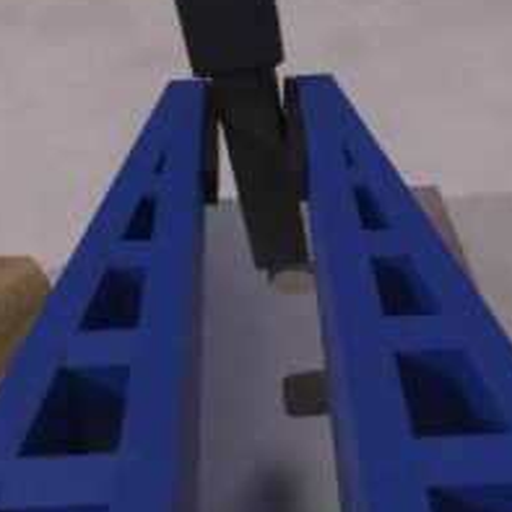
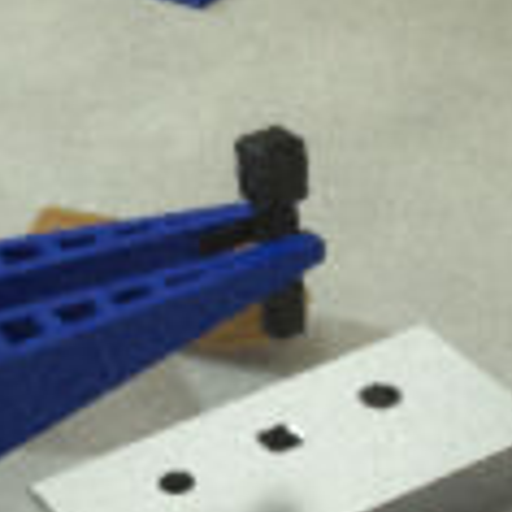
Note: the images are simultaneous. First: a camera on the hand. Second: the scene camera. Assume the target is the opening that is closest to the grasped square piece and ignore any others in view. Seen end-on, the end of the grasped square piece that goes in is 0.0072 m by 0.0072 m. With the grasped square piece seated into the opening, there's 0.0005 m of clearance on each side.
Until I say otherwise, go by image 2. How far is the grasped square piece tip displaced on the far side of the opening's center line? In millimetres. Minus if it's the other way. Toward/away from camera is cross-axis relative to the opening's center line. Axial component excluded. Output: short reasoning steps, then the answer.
Image 2: leading end at (283, 330), opening at (280, 438)
Image 1: leading end at (281, 249), opening at (311, 392)
Let g be the gap along the axis, d the offset away from image 2's camera, and s the offset to the right in image 2
s ≈ 0.4 mm
In image 2 it looks 22.0 mm out along the axis: 0.79 g + 0.62 d = 22.0
In image 1 it looks -4.0 mm across the axis (right is positive): -0.88 d + 0.47 s = -4.0
Solving: g = 24.1 mm, d = 4.8 mm
Answer: 4.8

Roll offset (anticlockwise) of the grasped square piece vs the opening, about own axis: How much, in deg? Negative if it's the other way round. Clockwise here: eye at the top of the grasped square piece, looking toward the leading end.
-2

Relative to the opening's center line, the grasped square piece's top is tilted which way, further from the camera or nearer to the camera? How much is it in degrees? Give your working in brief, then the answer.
Leading end at (283, 330)
30 mm back along its center line: (273, 193)
If it were straight, that would be at (285, 201)
The difference has a component of 9.8 px further from the camera
At about 2.74 px/mm, that's 9.8 / 2.74 = 3.6 mm
Its top leans asin(3.6 / 30) = 7° that way, so its leading end points nearer to the camera
Answer: 7 degrees further

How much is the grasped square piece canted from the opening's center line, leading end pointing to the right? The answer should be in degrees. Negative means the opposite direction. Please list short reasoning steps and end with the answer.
Leading end at (283, 330)
30 mm back along its center line: (273, 193)
If it were straight, that would be at (285, 201)
The difference has a component of 12.2 px to the left
At about 5.15 px/mm, that's 12.2 / 5.15 = 2.4 mm
Its top leans asin(2.4 / 30) = 5° that way, so its leading end points to the right
Answer: 5
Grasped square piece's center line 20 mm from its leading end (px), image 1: (253, 120)
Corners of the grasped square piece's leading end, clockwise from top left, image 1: (253, 236), (306, 228), (310, 262), (254, 271)
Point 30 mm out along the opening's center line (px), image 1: (312, 227)
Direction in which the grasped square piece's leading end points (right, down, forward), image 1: [0.16, 0.82, 0.56]
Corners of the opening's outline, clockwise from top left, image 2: (253, 435), (285, 422), (307, 441), (275, 455)
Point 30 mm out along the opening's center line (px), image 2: (282, 320)
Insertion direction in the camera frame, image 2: [0.07, 0.70, 0.71]
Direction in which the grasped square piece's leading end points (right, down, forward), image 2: [0.14, 0.78, 0.61]
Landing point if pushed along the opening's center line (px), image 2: (282, 424)
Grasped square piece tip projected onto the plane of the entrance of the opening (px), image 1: (284, 378)
